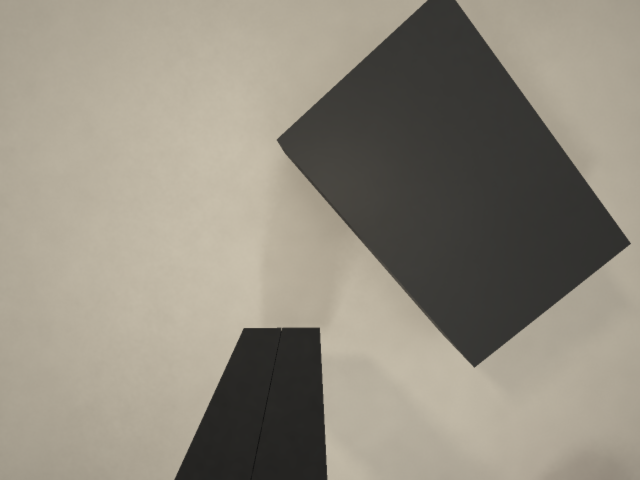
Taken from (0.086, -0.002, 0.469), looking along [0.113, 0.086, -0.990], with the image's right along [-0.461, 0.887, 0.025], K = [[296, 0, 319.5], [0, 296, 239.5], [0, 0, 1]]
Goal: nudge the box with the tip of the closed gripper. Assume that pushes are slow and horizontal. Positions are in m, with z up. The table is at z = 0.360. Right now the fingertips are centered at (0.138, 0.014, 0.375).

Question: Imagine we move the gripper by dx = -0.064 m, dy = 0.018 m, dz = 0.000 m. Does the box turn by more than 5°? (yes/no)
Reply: no
